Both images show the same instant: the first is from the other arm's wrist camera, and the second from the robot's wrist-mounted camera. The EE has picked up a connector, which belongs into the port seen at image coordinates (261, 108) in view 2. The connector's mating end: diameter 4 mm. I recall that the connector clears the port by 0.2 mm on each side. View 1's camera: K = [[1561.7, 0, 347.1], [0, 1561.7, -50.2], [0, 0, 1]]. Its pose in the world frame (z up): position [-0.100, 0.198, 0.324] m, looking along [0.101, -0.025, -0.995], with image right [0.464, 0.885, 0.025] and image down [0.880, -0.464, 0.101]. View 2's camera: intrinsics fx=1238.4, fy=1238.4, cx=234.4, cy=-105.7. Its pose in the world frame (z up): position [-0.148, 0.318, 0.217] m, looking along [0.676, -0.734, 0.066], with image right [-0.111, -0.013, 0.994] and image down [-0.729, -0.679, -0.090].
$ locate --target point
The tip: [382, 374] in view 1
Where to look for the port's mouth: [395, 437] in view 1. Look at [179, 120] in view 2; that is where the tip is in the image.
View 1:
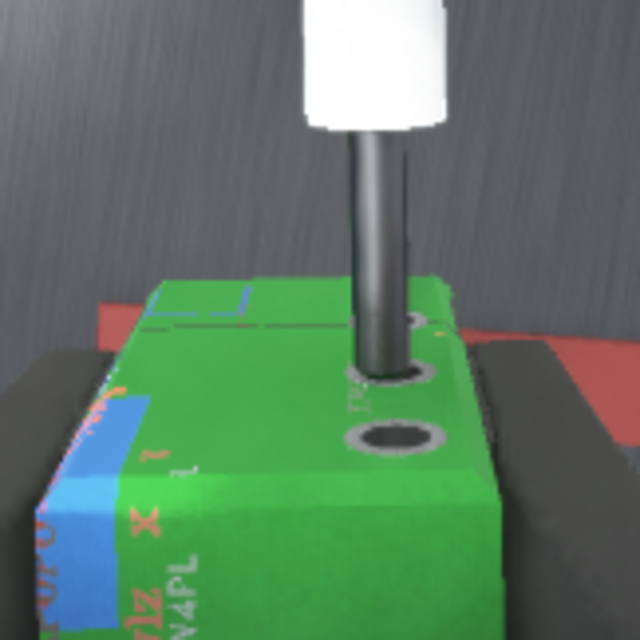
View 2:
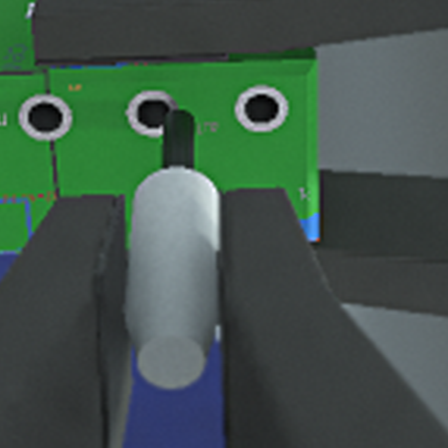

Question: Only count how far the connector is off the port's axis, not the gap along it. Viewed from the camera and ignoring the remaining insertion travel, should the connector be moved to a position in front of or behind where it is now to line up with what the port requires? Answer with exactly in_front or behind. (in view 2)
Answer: in_front

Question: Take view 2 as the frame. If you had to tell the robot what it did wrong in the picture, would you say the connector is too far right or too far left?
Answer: I'd say it's too far left.
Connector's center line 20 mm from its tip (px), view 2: [176, 215]
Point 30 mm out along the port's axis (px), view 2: [274, 258]
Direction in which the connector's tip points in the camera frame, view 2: [-0.02, -0.36, 0.93]
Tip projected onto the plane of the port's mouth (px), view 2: [179, 116]
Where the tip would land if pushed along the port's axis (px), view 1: [382, 386]

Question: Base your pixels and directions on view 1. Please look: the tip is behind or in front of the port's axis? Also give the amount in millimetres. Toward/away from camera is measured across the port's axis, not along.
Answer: 10.4 mm behind
